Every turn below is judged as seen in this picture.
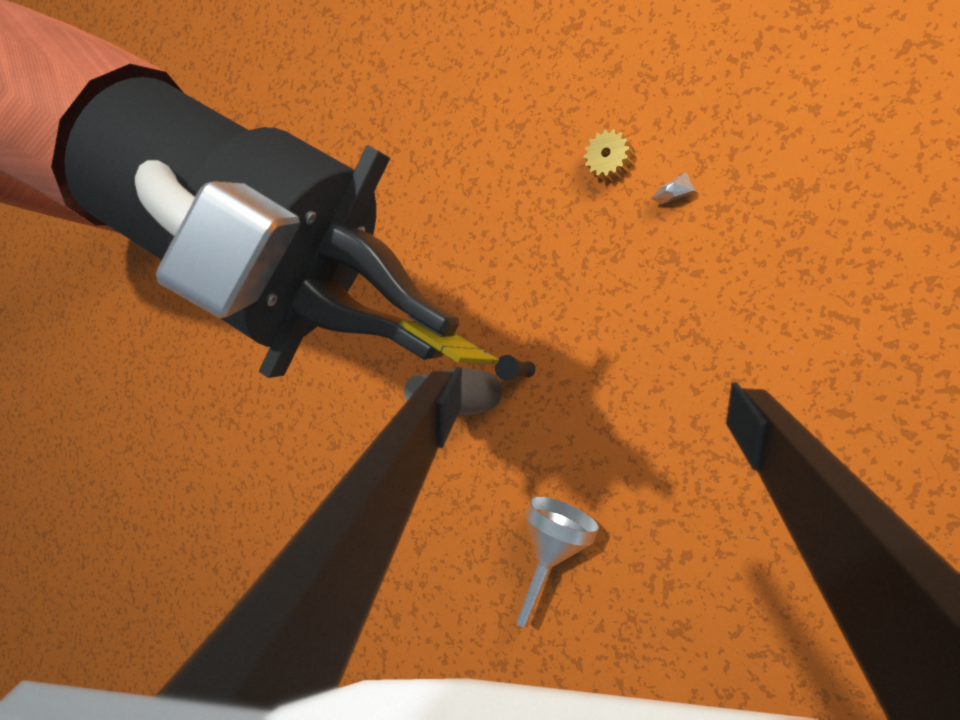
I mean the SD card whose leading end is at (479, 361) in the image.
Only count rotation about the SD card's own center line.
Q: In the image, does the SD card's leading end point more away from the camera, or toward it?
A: toward
